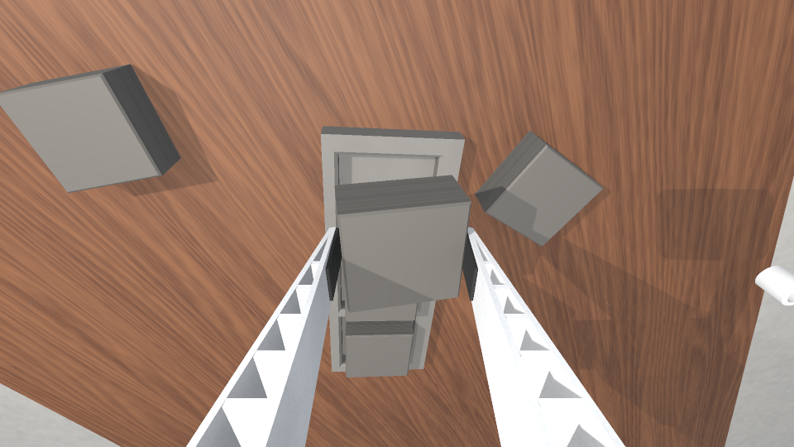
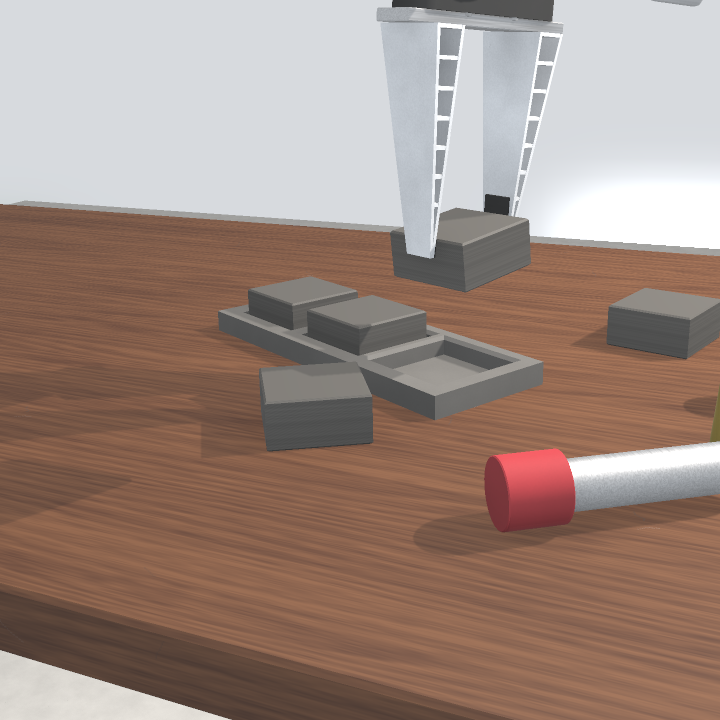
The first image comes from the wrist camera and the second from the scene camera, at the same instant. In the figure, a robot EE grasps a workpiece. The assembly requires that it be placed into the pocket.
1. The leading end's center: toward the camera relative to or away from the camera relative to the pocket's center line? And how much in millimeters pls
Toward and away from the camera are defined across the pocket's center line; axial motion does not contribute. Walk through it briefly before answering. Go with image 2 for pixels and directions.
Image 2: leading end at (462, 271), pocket at (441, 358)
Image 1: leading end at (394, 228), pocket at (386, 201)
Let g be the gap along the axis, d the offset away from image 2's camera, and s the offset to the right in image 2
s ≈ 11.0 mm
In image 2 it looks 45.6 mm out along the axis: 0.95 g + 0.32 d = 45.6
In image 1 it looks 2.2 mm across the axis (right is positive): -0.79 d - 0.61 s = 2.2
Solving: g = 51.8 mm, d = -11.3 mm
Answer: Toward, 11.3 mm
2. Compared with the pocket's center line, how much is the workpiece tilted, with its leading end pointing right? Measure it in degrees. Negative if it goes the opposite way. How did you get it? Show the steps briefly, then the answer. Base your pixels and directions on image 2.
Leading end at (462, 271)
20 mm back along its center line: (459, 233)
If it were straight, that would be at (462, 233)
The difference has a component of 3.0 px left
At about 1.96 px/mm, that's 3.0 / 1.96 = 1.5 mm
Its tail end leans asin(1.5 / 20) = 4° that way, so its leading end points right
Answer: 4
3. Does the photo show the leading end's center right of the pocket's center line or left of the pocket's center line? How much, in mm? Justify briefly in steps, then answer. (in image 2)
Leading end at (462, 271), pocket at (441, 358)
Gap along the axis ≈ 52.0 mm
Pushed straight in, it lands at (461, 365)
Its miss has a component of 20.4 px right
Scale that way ≈ 1.85 px/mm
Offset = 20.4 / 1.85 = 11.0 mm
Answer: Right, 11.0 mm
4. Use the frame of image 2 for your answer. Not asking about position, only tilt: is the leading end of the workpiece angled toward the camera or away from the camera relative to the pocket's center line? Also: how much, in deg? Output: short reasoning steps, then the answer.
If it were straight, the workpiece would be seen about 76° from end-on
It's seen about 72° from end-on
Its tail end leans 76 - 72 = 4° toward the camera, so its leading end points away from the camera
Answer: Away, 4°
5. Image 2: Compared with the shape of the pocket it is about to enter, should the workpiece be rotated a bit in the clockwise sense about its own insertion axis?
Yes
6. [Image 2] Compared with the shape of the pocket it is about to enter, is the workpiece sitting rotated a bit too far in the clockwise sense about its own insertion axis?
No
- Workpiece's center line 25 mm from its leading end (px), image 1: (406, 262)
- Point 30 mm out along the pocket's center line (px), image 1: (390, 229)
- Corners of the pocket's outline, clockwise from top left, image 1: (337, 155), (439, 158), (427, 240), (339, 239)
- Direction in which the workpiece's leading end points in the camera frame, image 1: [-0.19, -0.54, 0.82]
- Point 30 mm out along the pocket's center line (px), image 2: (441, 305)
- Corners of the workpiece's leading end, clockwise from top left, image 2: (396, 276), (459, 251), (528, 265), (465, 292)
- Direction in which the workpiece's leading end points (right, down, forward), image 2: [0.10, 0.92, 0.38]
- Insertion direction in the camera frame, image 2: [0.02, 0.95, 0.32]
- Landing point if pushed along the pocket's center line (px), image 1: (387, 178)
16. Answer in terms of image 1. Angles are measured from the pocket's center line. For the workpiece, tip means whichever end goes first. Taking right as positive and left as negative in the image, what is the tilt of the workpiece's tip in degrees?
-6°
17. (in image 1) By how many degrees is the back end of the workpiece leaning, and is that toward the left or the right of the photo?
6°, toward the right.
